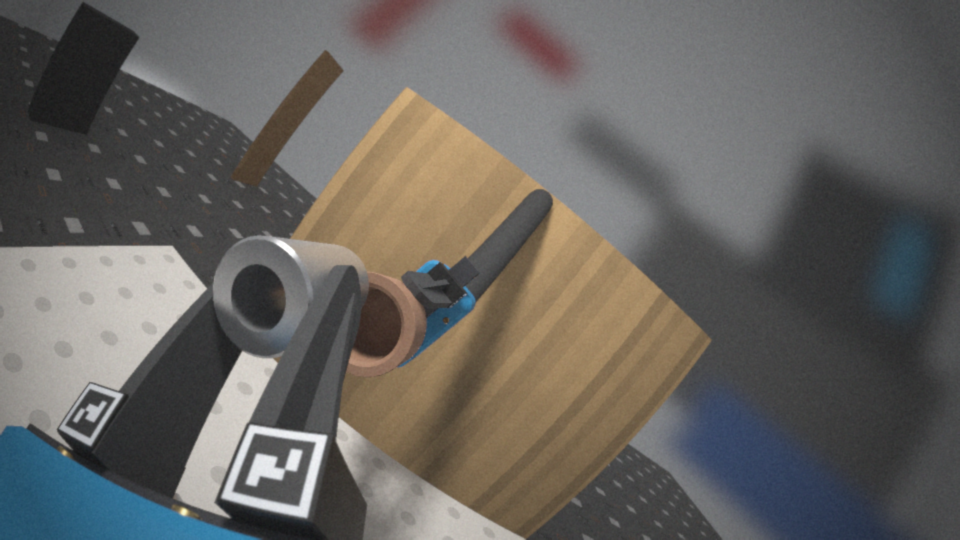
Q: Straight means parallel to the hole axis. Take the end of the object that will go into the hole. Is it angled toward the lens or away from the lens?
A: Away from the lens
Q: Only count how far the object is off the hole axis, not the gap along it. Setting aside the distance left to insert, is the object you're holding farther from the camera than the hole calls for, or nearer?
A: Farther
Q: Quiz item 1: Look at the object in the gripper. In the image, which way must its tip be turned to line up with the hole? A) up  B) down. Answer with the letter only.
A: B
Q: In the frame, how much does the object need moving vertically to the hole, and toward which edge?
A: 18.3 mm, toward the bottom edge
